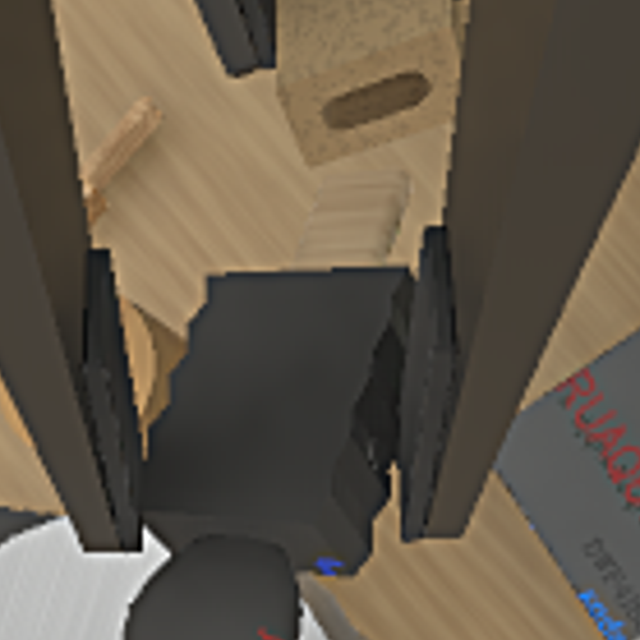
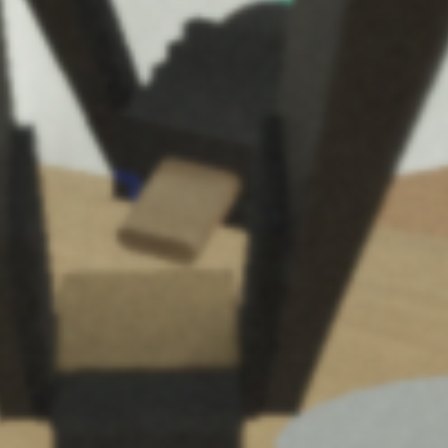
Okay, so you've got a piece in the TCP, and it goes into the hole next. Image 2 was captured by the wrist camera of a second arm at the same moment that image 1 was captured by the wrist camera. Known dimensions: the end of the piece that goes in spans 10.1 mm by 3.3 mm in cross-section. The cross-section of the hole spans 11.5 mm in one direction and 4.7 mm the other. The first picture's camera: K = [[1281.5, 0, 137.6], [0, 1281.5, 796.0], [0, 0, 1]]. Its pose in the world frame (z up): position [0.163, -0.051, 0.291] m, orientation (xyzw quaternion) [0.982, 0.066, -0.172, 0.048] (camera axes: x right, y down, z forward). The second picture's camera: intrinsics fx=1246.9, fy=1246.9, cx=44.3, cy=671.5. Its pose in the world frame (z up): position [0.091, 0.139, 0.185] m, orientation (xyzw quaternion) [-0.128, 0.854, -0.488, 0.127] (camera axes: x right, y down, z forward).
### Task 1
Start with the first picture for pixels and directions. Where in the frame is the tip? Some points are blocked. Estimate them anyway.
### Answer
[367, 182]

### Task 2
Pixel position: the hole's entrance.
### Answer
[374, 101]

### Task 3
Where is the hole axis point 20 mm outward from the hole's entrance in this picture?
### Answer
[384, 254]

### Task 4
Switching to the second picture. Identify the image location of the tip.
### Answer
[156, 246]

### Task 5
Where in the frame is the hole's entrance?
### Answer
[147, 315]

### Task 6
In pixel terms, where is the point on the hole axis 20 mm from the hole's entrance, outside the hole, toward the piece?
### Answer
[146, 210]

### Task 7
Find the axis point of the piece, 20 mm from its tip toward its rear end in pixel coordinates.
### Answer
[213, 155]

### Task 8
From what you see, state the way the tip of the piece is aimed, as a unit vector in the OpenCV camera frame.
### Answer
[-0.40, 0.74, -0.54]

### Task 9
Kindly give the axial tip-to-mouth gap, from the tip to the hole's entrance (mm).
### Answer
11.2

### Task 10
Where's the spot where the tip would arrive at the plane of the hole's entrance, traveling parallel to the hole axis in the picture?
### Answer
[156, 308]

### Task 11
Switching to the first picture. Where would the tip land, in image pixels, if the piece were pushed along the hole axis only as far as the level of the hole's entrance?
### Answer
[362, 98]

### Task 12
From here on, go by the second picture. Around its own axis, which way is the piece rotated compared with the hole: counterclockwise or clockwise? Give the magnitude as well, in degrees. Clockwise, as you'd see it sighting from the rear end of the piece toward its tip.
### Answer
4° counterclockwise

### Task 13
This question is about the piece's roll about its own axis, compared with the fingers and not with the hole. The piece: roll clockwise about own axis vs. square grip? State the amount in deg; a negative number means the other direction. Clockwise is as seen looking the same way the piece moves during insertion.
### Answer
-24

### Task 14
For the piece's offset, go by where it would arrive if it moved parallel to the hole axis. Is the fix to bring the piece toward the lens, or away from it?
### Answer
Away from the lens, 1.0 mm.

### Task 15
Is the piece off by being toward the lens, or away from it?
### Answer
Toward the lens, 1.0 mm.

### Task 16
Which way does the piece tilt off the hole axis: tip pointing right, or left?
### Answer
Left
